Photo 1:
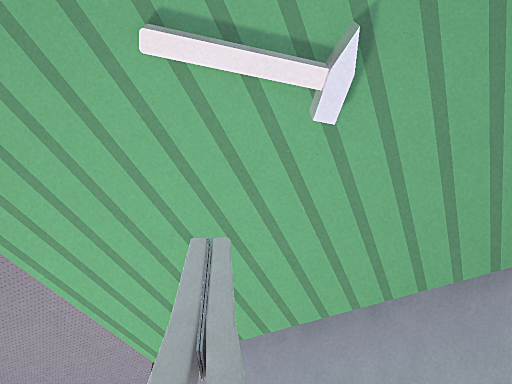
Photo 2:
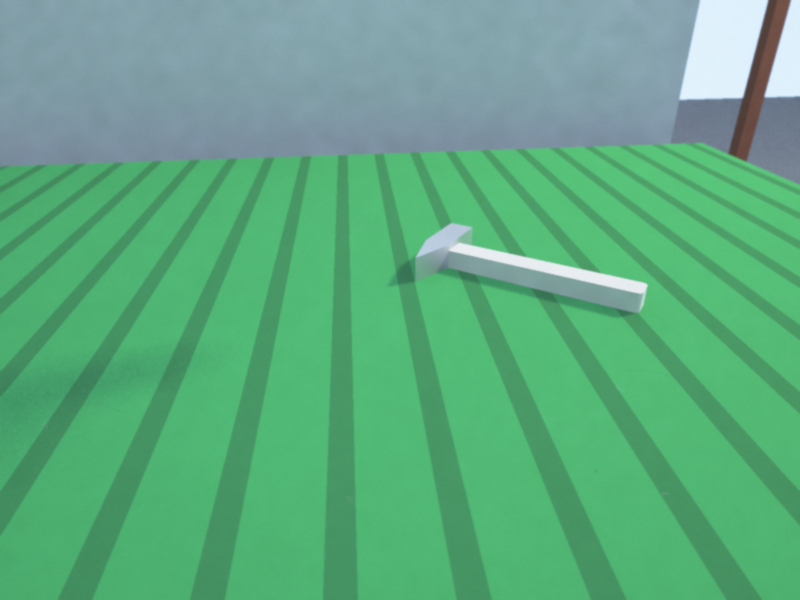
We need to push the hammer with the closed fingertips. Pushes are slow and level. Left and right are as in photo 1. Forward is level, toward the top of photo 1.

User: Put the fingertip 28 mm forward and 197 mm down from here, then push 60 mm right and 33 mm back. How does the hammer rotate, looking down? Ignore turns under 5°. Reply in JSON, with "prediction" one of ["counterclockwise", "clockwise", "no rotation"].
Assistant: {"prediction": "counterclockwise"}
